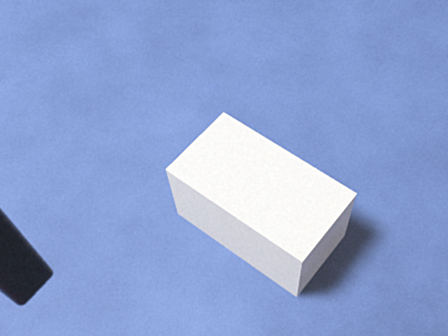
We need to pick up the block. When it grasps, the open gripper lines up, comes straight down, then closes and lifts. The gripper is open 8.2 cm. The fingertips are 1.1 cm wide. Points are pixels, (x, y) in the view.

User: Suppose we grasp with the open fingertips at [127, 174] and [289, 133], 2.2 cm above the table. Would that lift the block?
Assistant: No
